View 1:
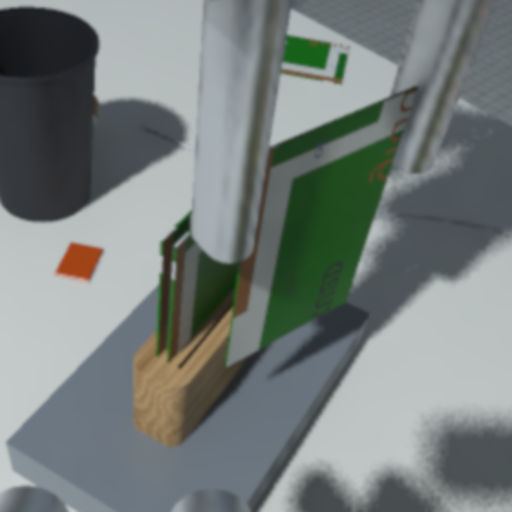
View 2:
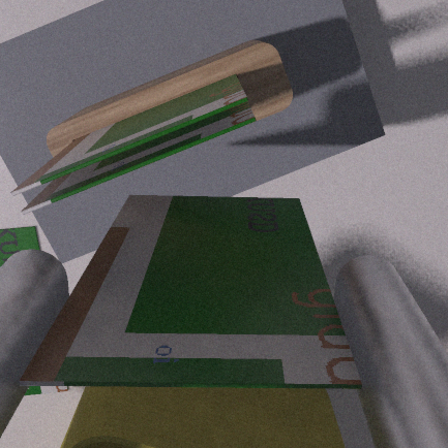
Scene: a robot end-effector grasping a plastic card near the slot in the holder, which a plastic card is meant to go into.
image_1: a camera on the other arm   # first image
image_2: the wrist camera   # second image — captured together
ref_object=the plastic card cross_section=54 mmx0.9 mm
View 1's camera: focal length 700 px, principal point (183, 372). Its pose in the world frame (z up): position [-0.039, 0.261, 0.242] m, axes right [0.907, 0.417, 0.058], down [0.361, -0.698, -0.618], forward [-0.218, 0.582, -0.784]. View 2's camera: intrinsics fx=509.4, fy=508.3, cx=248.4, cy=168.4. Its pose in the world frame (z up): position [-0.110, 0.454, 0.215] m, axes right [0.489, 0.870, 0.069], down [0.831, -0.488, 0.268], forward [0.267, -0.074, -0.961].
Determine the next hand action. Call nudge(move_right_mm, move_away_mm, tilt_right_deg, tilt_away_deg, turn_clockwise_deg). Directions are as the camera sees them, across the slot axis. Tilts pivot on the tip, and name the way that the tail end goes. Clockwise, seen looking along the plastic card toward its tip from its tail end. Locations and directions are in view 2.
nudge(-17.7, -16.9, 2, -2, -23)
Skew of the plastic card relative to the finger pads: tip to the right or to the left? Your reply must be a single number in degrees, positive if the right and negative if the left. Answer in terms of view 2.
0
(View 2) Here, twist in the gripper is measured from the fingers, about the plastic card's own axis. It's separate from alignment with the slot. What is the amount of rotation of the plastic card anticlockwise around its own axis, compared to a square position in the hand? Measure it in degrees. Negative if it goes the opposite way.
0
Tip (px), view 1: (287, 333)
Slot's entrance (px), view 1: (219, 319)
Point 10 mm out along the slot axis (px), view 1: (222, 300)
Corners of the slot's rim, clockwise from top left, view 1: (253, 276), (256, 278), (181, 367), (178, 365)
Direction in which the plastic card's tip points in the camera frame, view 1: [-0.03, 0.58, 0.81]
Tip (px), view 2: (215, 197)
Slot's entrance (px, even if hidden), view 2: (167, 136)
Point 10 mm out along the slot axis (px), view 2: (164, 143)
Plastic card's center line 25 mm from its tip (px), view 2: (211, 229)
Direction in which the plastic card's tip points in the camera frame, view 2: [-0.02, -0.29, 0.96]
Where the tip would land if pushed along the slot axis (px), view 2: (214, 195)
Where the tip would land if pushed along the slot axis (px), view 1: (286, 337)
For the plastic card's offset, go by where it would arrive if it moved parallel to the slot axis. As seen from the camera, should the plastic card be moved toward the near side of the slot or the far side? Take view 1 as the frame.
far
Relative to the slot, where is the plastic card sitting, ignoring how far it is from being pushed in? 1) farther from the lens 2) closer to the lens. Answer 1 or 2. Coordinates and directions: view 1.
2
